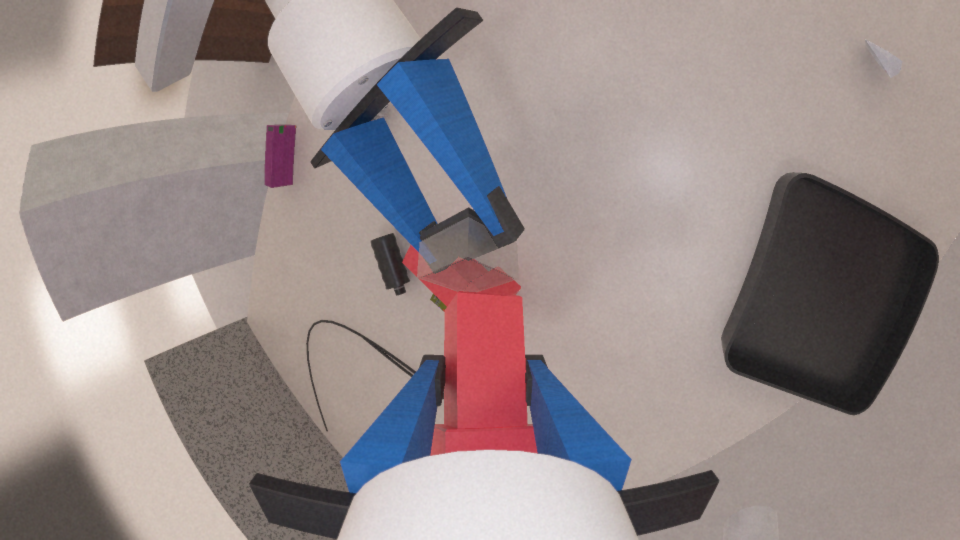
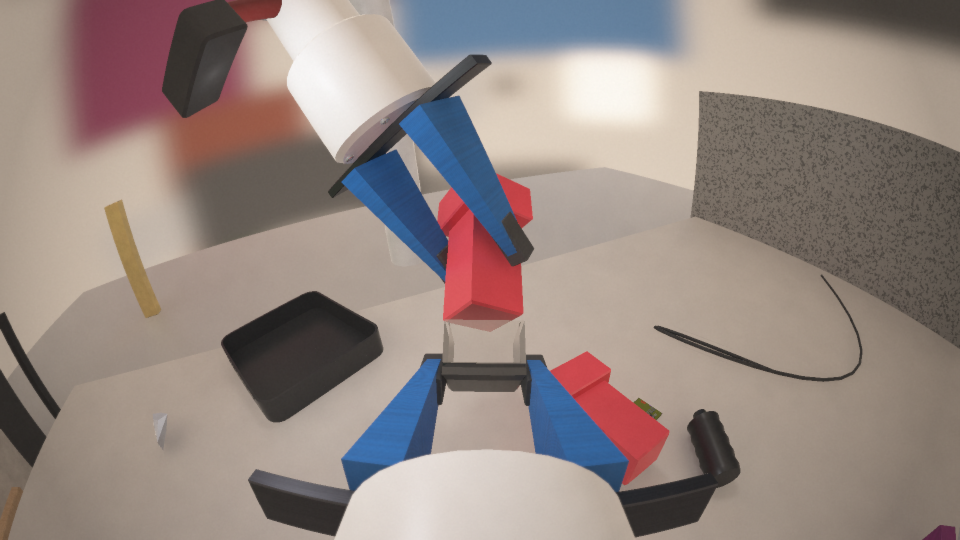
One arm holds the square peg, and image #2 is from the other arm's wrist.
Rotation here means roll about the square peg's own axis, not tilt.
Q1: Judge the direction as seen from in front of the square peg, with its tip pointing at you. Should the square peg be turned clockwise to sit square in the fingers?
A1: yes

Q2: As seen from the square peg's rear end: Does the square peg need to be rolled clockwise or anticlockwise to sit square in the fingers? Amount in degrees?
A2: anticlockwise, 16 degrees

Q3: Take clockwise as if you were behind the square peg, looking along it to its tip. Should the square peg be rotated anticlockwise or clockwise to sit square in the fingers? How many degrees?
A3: anticlockwise, 16 degrees

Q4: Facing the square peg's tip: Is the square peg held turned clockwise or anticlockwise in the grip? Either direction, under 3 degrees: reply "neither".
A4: anticlockwise

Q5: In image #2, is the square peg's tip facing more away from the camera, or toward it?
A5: toward
